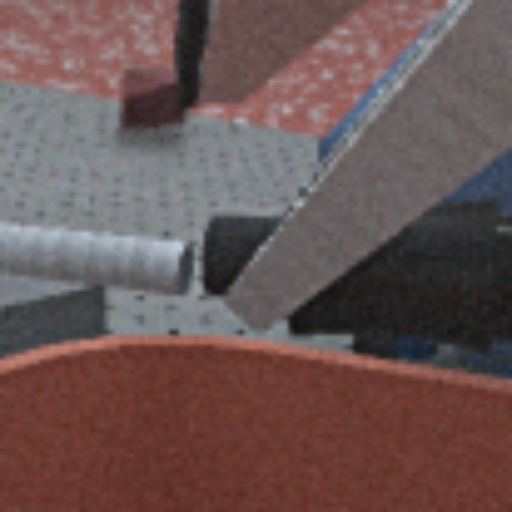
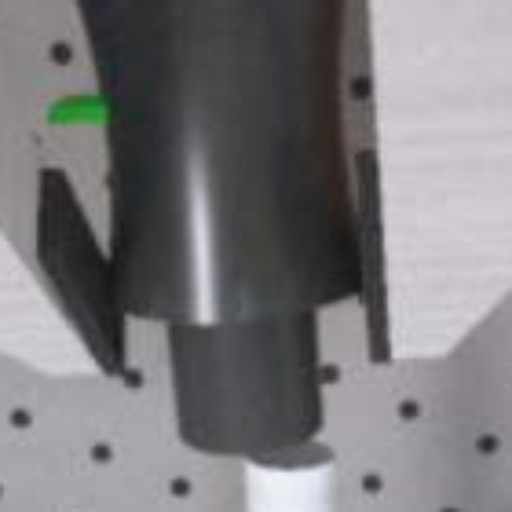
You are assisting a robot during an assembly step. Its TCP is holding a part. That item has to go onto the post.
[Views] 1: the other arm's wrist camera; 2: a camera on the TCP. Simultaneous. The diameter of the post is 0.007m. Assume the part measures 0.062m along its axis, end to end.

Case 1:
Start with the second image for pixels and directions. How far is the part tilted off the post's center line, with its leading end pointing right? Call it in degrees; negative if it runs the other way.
3

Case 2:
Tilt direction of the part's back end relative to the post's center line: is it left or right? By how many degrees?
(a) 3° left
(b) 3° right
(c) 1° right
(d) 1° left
a

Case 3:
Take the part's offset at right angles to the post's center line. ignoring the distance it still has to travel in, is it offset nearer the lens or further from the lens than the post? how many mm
nearer the lens, 1.2 mm

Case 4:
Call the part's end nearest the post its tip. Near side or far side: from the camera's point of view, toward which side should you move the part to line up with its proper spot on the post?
Far side

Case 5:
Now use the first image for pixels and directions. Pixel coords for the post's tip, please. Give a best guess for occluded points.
[185, 270]

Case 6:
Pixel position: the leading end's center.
[211, 255]

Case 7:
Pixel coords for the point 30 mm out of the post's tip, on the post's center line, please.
[425, 298]

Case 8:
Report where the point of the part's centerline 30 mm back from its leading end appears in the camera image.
[452, 273]

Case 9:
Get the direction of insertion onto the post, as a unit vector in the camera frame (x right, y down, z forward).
[-0.91, -0.09, 0.41]

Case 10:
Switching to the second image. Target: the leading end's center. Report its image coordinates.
[251, 430]

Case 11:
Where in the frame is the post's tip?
[290, 454]

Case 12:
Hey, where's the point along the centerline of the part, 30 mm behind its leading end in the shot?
[215, 21]

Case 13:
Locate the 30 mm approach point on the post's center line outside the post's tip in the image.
[285, 56]

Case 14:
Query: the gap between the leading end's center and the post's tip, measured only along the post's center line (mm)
2.5 mm

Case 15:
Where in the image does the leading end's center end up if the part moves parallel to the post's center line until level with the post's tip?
[252, 460]

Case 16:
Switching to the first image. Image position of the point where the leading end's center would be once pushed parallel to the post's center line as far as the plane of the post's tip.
[192, 253]
